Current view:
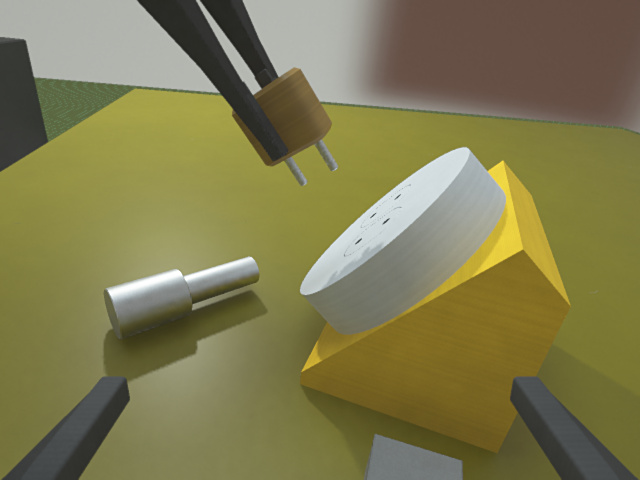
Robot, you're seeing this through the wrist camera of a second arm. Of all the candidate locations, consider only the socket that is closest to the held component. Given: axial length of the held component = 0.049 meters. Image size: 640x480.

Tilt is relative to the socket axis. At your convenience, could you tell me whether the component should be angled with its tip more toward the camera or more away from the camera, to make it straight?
Toward
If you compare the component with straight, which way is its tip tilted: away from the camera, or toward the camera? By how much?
Away from the camera, 13.6 degrees
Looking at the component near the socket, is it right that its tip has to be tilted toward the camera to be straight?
Yes
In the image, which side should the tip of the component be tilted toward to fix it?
Right
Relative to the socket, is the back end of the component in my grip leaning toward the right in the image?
Yes
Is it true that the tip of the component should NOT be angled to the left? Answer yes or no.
yes
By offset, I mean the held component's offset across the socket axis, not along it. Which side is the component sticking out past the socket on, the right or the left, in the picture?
left
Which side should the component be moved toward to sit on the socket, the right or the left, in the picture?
right
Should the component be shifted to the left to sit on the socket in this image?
No
